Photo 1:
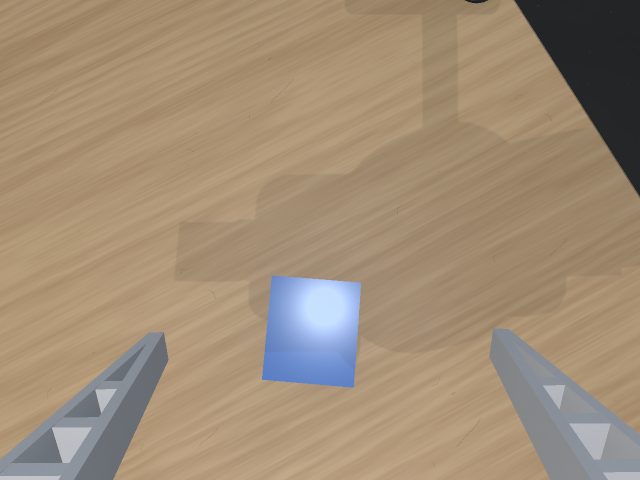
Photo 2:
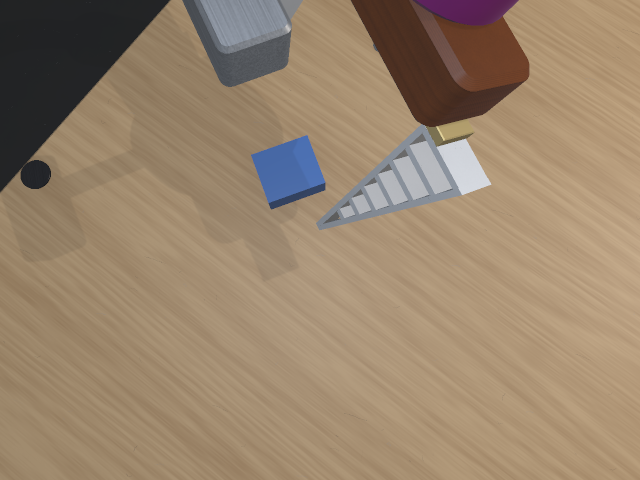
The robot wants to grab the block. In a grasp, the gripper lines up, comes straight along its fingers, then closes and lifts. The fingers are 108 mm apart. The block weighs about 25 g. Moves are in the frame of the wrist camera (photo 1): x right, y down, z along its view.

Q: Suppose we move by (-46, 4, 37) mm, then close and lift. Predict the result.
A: A finger hits the block on the way in.

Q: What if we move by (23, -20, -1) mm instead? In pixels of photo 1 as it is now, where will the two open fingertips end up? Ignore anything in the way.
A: (235, 287) and (562, 283)

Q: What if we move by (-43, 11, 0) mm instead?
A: (36, 380) and (360, 377)

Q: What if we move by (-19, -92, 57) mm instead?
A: (165, 115) and (402, 111)

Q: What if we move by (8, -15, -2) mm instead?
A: (188, 303) and (518, 299)

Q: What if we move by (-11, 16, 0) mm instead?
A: (134, 393) and (459, 390)

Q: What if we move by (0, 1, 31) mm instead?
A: (190, 329) and (461, 326)

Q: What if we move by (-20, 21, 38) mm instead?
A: (149, 374) and (409, 372)

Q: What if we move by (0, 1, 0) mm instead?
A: (166, 349) and (491, 345)
